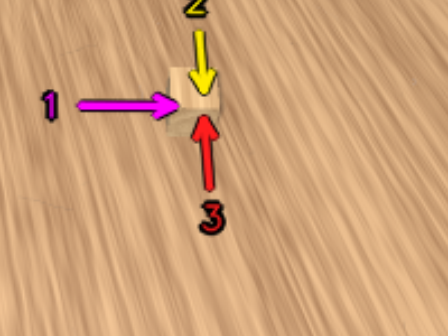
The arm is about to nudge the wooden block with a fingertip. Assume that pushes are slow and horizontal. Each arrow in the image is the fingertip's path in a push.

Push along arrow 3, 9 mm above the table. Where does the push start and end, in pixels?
From [209, 187] to [203, 119]

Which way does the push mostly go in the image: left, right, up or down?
up

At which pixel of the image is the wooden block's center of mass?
[190, 102]

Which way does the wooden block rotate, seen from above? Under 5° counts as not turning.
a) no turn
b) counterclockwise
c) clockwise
b
